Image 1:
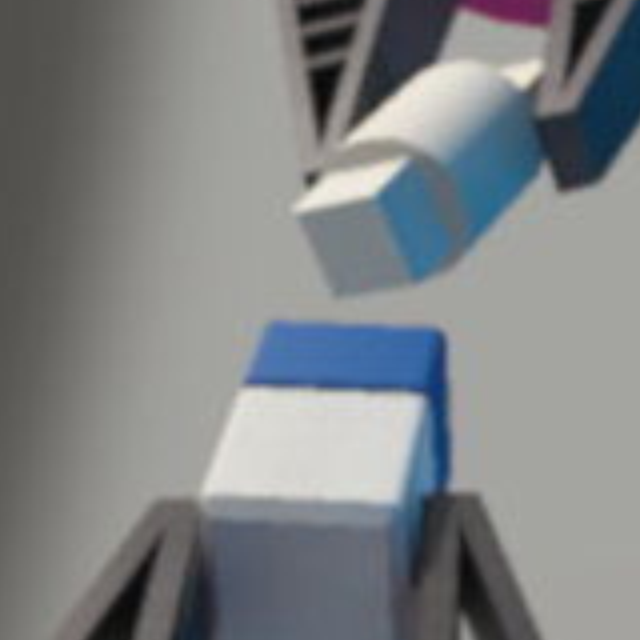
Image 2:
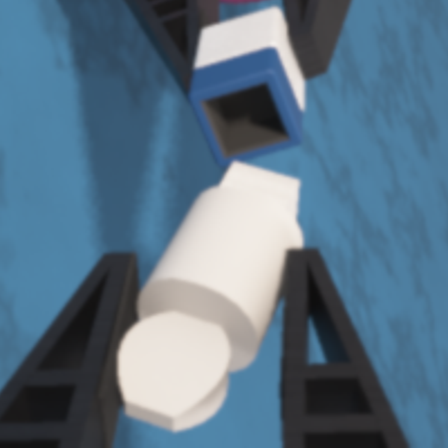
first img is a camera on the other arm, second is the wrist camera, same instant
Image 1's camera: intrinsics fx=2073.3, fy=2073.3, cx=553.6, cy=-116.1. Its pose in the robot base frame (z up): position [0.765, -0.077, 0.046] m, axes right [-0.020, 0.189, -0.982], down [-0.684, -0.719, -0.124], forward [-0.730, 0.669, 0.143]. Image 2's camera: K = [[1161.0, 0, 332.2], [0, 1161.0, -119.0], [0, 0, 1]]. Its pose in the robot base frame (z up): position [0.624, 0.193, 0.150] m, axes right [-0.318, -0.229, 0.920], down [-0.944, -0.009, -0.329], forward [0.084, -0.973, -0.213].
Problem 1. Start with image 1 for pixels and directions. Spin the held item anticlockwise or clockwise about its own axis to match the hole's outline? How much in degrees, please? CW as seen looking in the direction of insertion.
anticlockwise, 24°
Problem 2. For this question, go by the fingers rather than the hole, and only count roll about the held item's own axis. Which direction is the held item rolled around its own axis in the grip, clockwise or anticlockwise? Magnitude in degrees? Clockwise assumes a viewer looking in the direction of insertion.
clockwise, 6°
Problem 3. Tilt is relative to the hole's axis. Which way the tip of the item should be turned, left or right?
It should be turned to the right.
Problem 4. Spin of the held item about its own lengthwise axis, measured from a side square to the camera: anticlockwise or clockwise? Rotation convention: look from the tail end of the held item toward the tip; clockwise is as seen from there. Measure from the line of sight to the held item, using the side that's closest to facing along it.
anticlockwise
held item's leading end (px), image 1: (354, 248)
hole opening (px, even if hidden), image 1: (360, 398)
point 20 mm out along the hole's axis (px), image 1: (398, 269)
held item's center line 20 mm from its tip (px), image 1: (450, 153)
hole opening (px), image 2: (245, 120)
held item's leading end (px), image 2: (265, 195)
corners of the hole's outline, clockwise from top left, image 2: (204, 103), (265, 85), (286, 137), (226, 155)
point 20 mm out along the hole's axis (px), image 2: (237, 192)
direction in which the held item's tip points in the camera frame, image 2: [0.30, -0.44, 0.84]
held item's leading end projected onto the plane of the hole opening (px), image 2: (271, 111)
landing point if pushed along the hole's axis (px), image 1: (305, 393)
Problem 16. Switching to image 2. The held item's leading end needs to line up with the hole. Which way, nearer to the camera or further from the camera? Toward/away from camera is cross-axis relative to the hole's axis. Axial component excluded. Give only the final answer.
further
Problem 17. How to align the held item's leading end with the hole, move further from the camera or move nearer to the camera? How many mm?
further, 2.1 mm
